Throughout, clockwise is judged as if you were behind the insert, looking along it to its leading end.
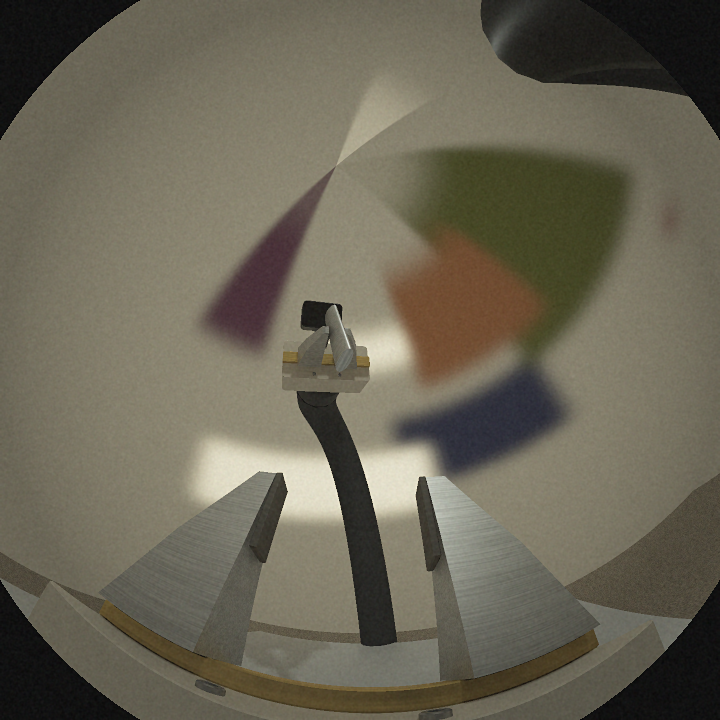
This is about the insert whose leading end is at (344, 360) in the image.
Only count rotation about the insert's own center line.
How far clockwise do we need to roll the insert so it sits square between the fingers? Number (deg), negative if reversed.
17.7

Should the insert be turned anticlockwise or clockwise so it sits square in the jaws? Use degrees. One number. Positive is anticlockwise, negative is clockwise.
-17.7
